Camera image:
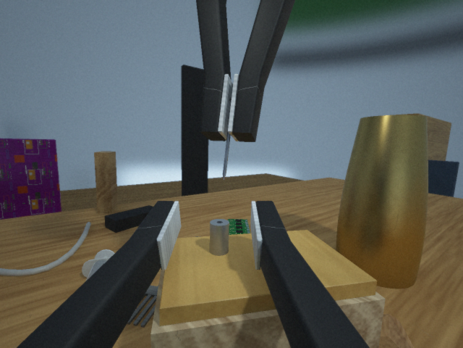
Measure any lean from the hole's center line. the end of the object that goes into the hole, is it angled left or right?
left
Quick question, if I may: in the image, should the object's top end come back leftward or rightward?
It should come back 5° leftward.
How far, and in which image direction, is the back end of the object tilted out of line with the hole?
5° to the right
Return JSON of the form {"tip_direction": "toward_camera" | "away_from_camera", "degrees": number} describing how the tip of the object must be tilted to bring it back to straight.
{"tip_direction": "away_from_camera", "degrees": 16}
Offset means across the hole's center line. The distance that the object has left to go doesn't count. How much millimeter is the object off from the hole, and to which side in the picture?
2 mm to the right
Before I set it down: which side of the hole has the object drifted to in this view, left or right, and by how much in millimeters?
Right, 2 millimeters
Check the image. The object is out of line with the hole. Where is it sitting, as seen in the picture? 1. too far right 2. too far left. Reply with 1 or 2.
1
